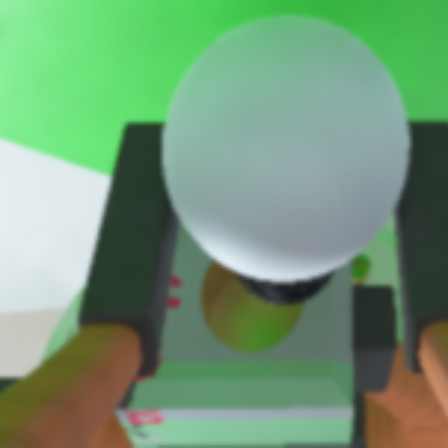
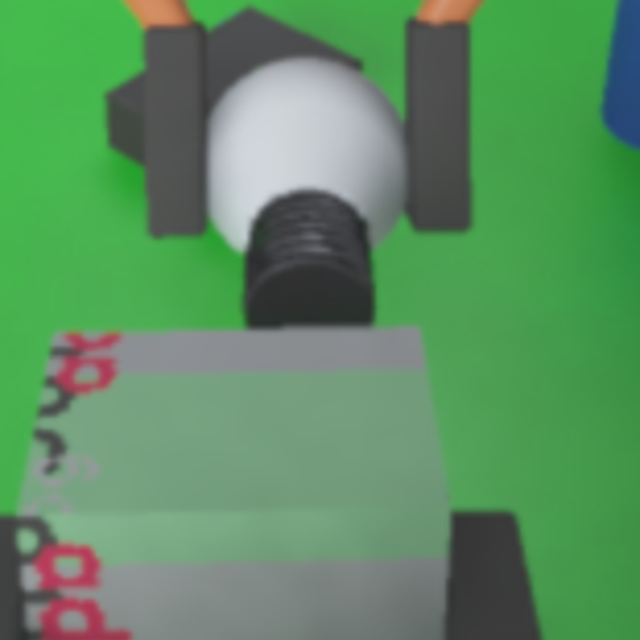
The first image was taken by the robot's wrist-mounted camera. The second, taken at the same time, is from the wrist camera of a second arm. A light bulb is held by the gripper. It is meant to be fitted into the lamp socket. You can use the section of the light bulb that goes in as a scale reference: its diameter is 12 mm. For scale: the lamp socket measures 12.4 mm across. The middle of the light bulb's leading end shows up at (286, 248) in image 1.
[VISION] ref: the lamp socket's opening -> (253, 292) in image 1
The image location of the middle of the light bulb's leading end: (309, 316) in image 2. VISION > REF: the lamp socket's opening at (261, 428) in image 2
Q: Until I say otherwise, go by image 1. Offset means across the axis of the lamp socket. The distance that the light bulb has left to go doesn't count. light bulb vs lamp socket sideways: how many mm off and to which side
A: 4 mm, right
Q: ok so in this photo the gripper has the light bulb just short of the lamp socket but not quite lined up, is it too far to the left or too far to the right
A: too far to the right
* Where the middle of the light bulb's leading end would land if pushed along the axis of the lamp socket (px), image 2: (316, 428)
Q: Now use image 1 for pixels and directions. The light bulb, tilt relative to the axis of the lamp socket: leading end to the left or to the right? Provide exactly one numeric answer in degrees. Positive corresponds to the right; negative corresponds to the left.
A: -1.5
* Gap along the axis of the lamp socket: 14 mm
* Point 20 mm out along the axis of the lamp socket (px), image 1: (244, 229)
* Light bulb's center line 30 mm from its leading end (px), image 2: (305, 144)
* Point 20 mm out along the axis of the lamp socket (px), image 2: (260, 274)
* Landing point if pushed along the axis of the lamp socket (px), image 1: (289, 291)
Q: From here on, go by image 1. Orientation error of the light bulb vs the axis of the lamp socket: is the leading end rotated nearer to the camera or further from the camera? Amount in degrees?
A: Nearer, 0.7°
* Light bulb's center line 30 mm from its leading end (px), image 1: (286, 119)
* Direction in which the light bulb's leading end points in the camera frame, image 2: [0.00, 0.37, -0.93]
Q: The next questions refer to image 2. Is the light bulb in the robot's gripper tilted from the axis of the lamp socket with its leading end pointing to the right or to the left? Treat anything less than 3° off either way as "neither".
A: neither
